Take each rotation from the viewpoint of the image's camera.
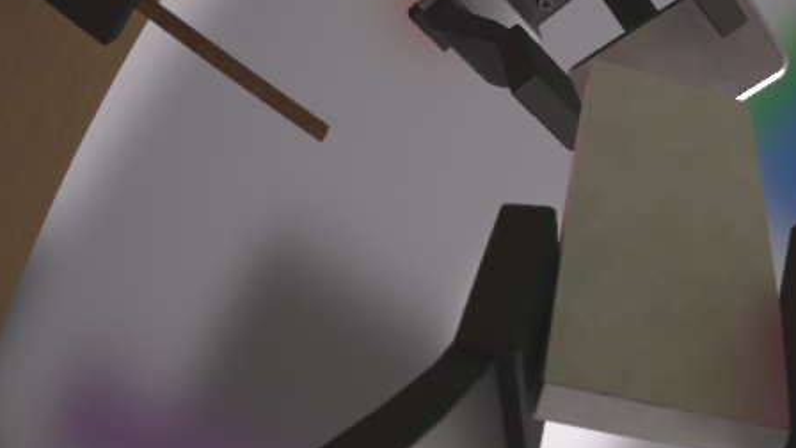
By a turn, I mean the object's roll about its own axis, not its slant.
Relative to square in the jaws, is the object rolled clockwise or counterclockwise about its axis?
clockwise
